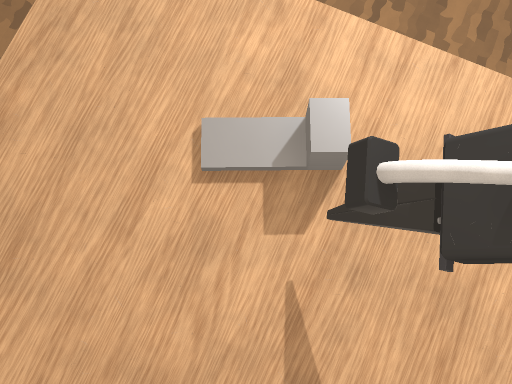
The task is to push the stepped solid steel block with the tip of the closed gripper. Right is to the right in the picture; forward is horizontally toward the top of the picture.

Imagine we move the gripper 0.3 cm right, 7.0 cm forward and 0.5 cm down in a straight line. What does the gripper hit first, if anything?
The stepped solid steel block
